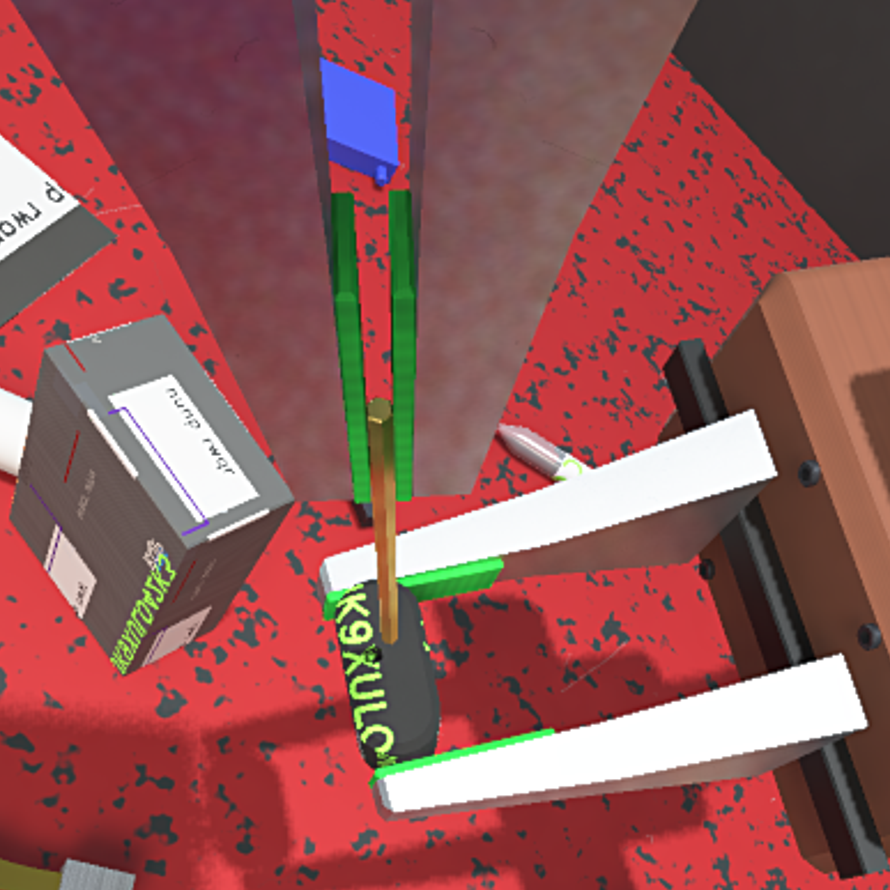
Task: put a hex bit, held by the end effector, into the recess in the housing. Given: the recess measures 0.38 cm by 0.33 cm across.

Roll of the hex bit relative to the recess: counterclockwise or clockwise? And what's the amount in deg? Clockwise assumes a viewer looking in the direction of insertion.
Unclear from this view: somewhere between 13 deg clockwise and 20 deg counterclockwise. I'd look again from closer, or from another side.
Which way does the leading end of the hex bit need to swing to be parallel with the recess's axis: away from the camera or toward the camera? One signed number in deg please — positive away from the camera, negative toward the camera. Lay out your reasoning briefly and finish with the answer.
If it were straight, the hex bit would be seen about 20° from end-on
It's seen about 19° from end-on
Its tail end leans 20 - 19 = 1° toward the camera, so its leading end points away from the camera
Answer: -1
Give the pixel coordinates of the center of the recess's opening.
[373, 654]
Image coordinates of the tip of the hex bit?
[389, 636]
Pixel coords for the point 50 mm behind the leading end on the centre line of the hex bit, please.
[383, 501]
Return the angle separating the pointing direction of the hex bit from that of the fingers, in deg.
0 deg
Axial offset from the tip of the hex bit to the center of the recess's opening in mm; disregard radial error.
8.2 mm
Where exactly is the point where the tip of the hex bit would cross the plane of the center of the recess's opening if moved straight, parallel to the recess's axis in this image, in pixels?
[390, 651]
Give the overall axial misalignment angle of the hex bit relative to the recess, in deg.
0 deg
